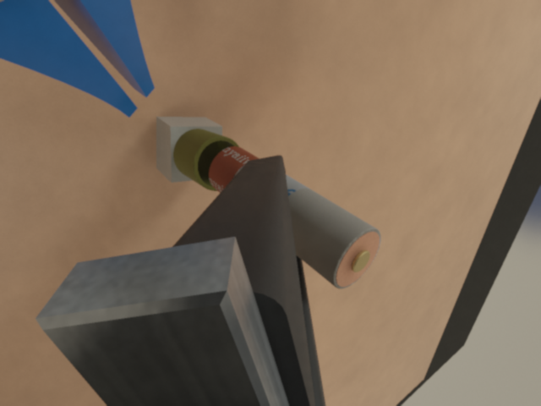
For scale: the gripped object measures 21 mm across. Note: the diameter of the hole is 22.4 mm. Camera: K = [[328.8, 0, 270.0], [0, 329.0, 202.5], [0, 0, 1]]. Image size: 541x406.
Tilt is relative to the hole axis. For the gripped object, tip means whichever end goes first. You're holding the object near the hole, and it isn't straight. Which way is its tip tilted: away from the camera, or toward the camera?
toward
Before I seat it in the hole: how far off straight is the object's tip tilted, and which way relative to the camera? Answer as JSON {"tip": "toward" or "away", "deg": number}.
{"tip": "toward", "deg": 7}
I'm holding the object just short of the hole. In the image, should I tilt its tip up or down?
Down
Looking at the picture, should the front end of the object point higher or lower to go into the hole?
lower
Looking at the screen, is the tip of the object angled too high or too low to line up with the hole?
Too high
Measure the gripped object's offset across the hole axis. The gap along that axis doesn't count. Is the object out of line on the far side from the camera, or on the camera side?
On the camera side, 2.8 mm.
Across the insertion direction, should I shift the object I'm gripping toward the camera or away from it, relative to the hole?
I should shift it away from the camera.
